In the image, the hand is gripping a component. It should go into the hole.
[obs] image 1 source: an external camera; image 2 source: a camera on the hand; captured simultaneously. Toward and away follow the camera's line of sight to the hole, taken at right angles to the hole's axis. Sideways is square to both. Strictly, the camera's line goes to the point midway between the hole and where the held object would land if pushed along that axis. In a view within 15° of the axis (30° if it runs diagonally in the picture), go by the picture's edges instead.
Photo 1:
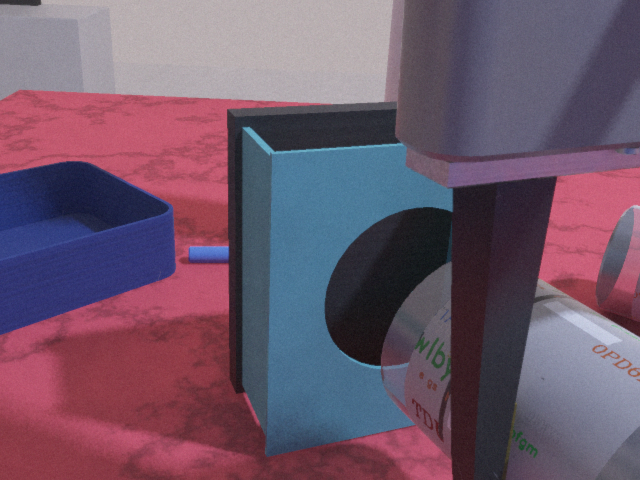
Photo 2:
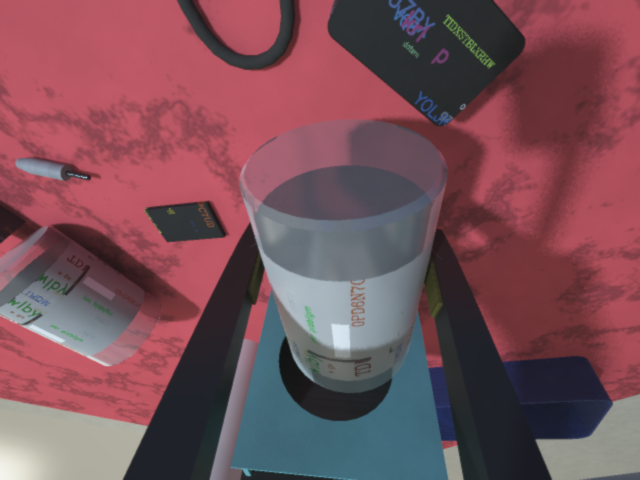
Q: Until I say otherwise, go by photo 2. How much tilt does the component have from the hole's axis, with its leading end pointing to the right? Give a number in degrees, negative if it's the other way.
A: 8

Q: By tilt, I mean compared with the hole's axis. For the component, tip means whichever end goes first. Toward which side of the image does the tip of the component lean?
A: Right

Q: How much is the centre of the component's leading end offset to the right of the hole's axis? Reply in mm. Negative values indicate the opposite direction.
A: 3.5

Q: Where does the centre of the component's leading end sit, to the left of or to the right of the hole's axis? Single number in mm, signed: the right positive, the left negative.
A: 3.5

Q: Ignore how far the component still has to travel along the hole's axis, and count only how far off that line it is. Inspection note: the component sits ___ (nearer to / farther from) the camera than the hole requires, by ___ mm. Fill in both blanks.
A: Nearer to, 3.3 mm

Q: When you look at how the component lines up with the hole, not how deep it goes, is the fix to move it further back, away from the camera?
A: Yes
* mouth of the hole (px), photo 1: x=409, y=291
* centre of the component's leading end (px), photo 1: x=453, y=333
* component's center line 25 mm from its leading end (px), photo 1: x=502, y=371
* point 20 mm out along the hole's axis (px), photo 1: x=433, y=316
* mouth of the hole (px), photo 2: x=336, y=357
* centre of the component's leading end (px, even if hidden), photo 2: x=348, y=332
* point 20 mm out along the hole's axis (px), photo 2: x=339, y=342
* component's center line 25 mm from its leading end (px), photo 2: x=346, y=306
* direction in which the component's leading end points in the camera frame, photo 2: [0.09, 0.73, 0.68]
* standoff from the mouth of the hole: 39.0 mm
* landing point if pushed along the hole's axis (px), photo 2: x=340, y=363
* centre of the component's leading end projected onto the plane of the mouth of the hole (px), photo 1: x=403, y=284

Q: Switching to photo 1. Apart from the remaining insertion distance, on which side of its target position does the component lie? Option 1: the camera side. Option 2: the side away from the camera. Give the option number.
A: 1

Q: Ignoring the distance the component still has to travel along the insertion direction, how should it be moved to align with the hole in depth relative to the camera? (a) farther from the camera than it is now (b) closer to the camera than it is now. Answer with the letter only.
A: a
